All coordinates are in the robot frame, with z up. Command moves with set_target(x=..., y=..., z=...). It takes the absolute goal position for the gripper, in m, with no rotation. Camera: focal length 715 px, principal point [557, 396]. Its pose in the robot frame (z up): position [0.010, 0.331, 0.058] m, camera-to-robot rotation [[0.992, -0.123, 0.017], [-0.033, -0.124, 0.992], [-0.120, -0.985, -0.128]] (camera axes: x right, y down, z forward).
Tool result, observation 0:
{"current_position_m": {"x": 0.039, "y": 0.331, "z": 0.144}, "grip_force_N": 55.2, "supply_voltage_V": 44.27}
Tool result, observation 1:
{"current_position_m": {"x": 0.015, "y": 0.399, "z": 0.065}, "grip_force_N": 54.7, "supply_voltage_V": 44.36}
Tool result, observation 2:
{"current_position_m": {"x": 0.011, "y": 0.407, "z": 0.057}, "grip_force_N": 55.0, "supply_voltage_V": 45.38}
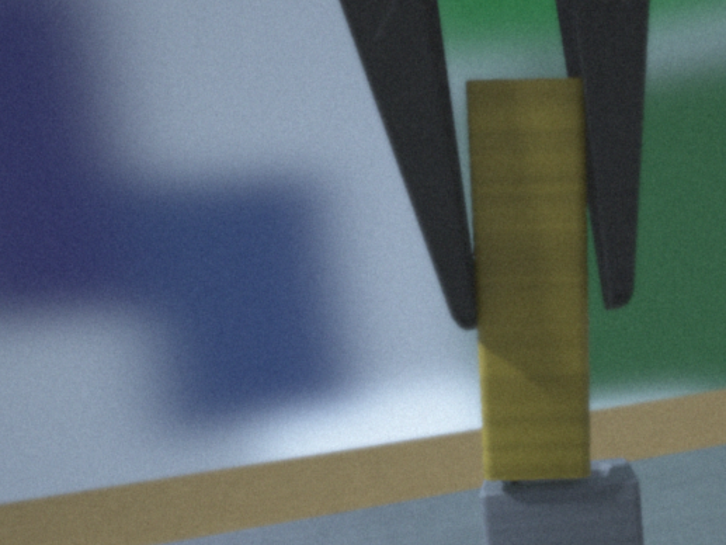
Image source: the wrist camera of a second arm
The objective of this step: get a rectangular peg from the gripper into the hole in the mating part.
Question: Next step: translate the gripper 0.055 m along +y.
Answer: set_target(x=0.011, y=0.462, z=0.057)

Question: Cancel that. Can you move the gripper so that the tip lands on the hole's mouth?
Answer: set_target(x=0.013, y=0.411, z=0.056)
